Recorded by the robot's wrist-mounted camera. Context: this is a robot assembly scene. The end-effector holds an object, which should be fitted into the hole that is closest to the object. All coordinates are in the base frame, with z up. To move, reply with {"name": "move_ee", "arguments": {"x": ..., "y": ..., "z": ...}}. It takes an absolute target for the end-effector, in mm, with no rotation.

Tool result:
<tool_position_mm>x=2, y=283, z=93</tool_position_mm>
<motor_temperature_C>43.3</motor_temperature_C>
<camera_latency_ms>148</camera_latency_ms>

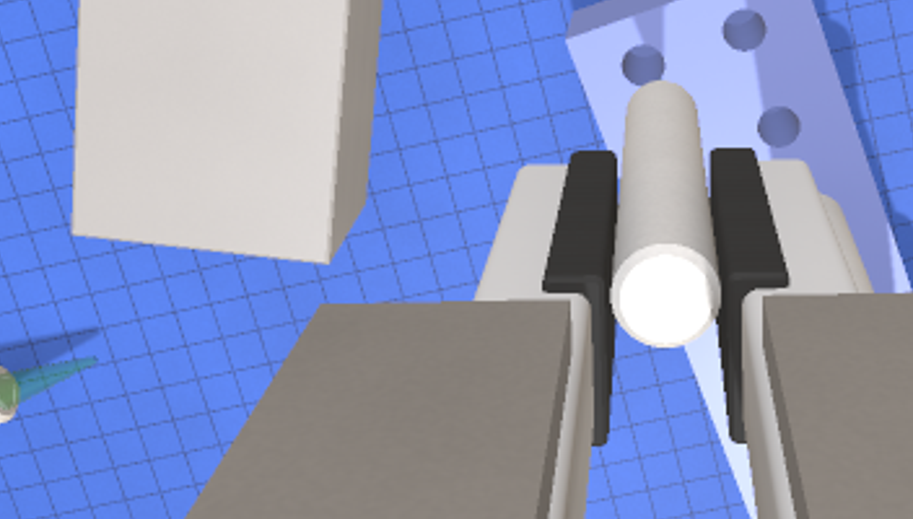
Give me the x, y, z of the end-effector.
x=2, y=283, z=93
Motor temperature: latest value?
43.3 C
